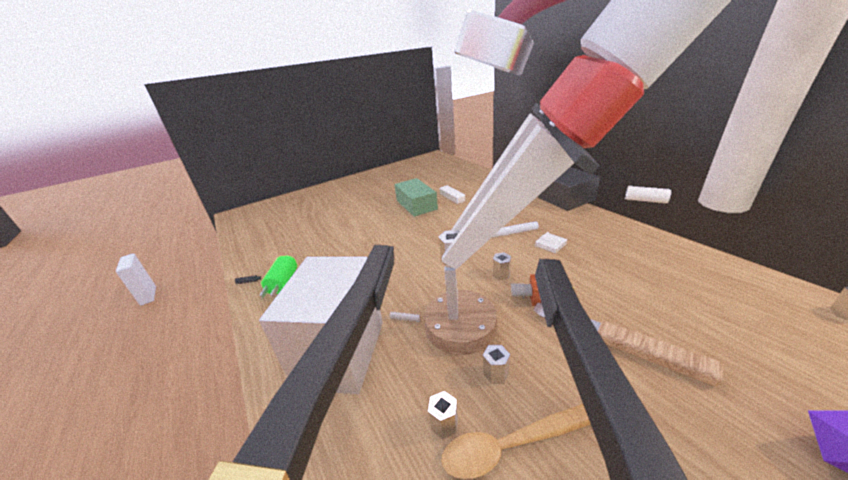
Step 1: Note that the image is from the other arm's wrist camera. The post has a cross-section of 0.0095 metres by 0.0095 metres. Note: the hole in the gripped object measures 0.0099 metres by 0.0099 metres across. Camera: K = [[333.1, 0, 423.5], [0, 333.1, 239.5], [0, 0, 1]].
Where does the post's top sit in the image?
(450, 267)

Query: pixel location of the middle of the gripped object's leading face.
(453, 261)

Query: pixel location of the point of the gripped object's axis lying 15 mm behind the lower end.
(452, 246)

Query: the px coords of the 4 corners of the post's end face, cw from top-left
(445, 263), (455, 263), (455, 270), (444, 270)

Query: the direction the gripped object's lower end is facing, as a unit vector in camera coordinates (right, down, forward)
[0.10, 0.84, 0.53]

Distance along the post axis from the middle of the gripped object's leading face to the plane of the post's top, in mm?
6 mm

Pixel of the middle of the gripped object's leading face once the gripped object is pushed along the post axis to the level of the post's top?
(453, 266)

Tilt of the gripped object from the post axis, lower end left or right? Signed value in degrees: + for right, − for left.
0

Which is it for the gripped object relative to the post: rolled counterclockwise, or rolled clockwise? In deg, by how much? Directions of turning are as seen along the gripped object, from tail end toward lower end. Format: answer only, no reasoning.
0°

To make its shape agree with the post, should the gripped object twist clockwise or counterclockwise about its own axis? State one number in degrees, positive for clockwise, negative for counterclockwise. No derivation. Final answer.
0

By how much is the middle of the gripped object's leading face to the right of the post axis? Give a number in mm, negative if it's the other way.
3
